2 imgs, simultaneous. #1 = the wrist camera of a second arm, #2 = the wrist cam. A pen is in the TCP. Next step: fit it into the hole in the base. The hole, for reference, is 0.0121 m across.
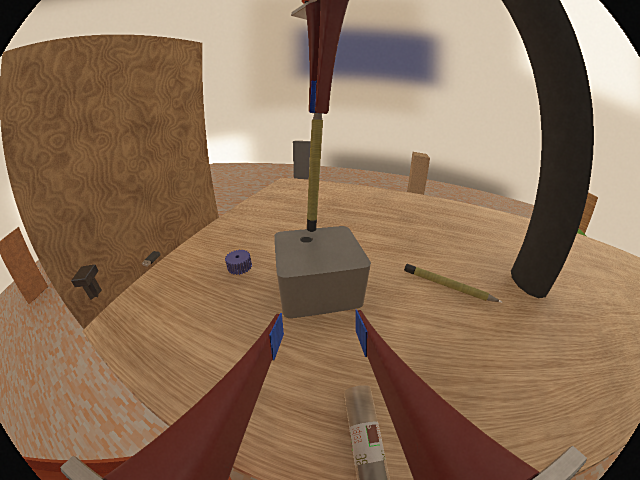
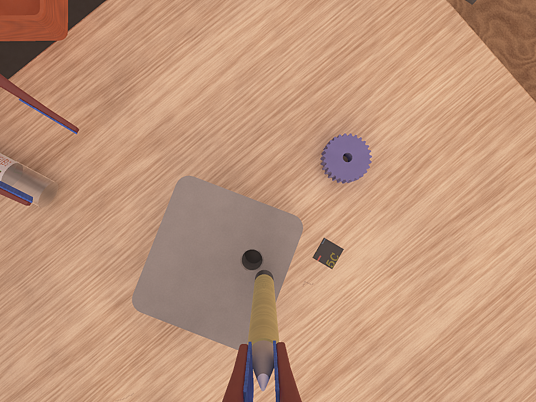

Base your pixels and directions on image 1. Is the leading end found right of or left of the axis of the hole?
right
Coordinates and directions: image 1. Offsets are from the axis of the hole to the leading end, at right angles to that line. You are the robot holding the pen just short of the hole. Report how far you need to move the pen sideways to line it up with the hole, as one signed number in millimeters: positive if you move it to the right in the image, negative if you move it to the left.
-5 mm
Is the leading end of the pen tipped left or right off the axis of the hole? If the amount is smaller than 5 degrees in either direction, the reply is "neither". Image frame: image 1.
neither
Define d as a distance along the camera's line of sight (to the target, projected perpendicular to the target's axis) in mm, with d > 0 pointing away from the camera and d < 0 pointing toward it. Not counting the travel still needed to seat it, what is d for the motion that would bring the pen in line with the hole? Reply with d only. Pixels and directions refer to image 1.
-11
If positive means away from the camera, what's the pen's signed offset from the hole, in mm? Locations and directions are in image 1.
+11 mm
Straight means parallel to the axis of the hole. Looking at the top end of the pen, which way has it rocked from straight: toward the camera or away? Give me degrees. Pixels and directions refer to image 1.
Away from the camera, 2°
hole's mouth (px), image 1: (306, 239)
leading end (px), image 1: (311, 230)
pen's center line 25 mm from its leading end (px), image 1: (312, 208)
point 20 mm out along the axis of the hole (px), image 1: (306, 221)
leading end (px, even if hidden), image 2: (264, 278)
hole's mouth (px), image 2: (251, 259)
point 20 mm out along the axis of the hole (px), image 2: (250, 263)
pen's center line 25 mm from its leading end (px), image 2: (264, 288)
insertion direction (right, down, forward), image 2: [0.00, 0.04, 1.00]
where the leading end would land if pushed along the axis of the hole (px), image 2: (264, 277)
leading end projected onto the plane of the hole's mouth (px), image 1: (311, 233)
